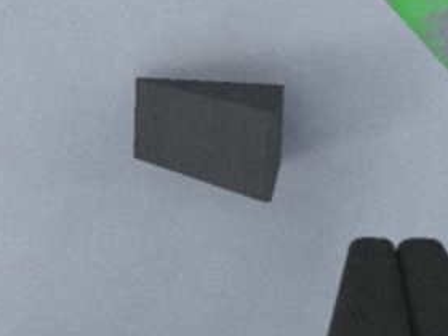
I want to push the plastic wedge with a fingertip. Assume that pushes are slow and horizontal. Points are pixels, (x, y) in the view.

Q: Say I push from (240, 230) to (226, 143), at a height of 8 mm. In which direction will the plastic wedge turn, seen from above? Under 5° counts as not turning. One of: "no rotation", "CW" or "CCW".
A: no rotation
